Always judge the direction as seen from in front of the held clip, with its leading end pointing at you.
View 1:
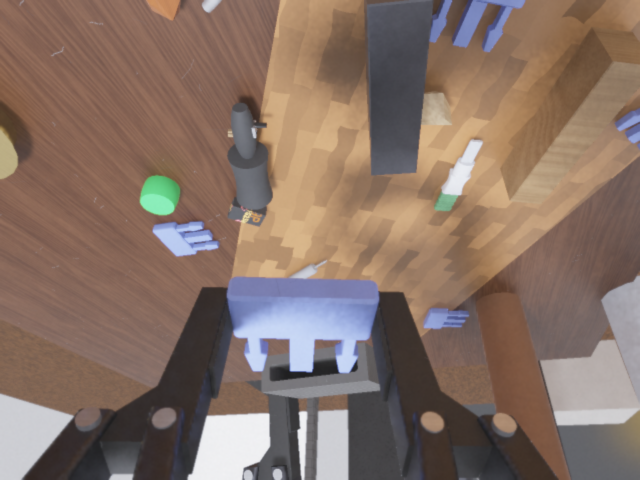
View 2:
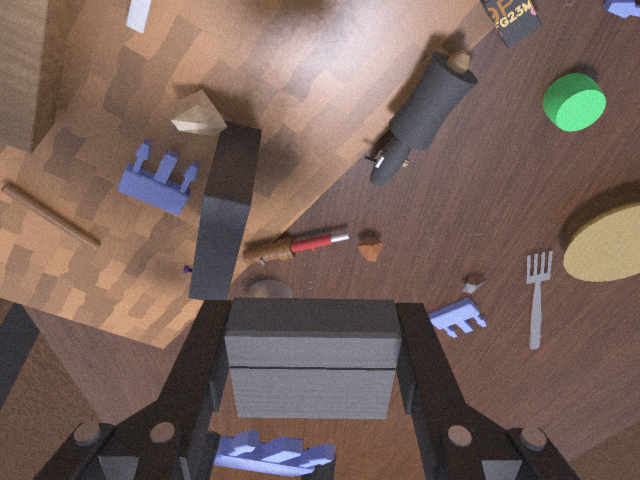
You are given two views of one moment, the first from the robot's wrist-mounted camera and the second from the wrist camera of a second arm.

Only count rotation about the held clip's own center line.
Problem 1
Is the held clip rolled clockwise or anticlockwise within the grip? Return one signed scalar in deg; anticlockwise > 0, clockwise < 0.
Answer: 0
